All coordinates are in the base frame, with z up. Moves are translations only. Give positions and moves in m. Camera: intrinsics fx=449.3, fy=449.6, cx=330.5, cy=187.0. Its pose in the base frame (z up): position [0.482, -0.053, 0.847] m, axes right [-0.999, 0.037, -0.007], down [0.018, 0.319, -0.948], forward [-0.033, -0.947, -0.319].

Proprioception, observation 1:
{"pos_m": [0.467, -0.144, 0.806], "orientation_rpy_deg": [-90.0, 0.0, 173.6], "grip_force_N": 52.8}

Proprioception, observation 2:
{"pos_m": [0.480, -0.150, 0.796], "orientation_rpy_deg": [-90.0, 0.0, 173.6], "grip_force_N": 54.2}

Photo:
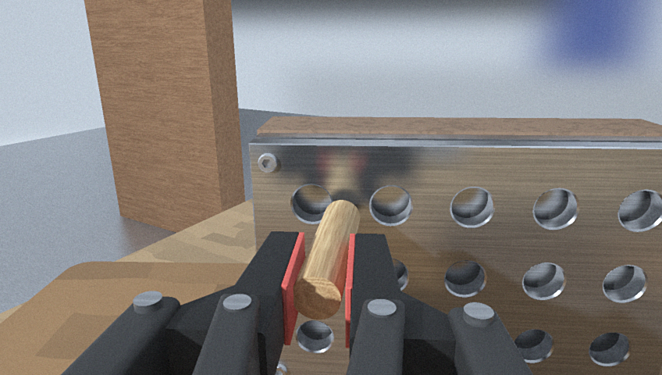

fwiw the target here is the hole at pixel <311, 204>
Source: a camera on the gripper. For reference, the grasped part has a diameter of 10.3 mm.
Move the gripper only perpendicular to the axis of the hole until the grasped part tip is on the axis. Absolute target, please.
[0.489, -0.151, 0.798]
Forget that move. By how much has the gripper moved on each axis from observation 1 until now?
[0.013, -0.006, -0.010]
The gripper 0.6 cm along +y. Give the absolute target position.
[0.480, -0.144, 0.796]
